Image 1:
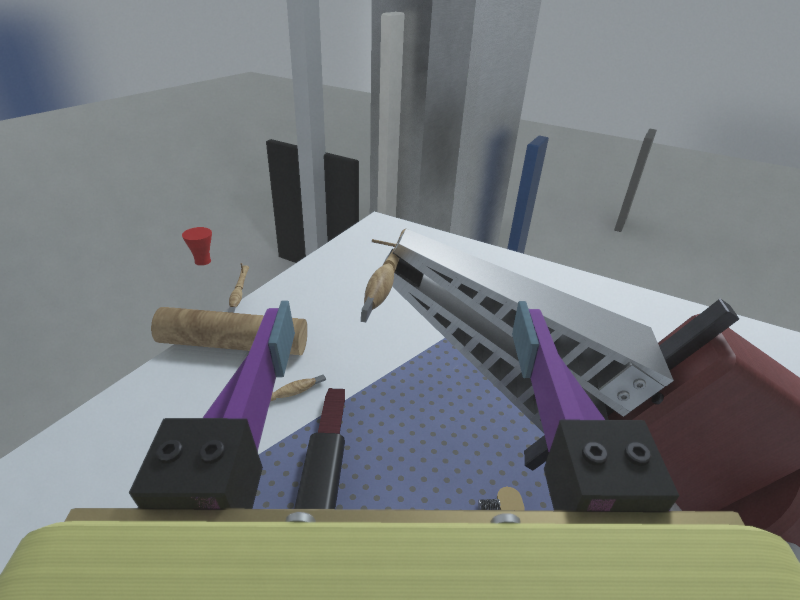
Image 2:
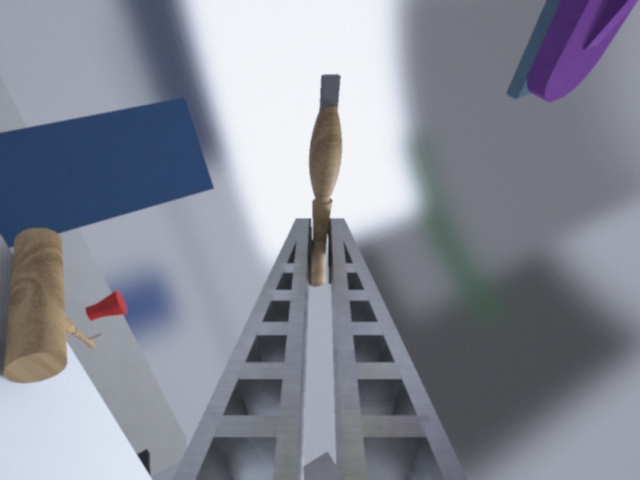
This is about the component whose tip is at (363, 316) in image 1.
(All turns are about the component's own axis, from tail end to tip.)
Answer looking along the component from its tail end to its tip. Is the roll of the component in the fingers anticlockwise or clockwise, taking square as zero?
Clockwise
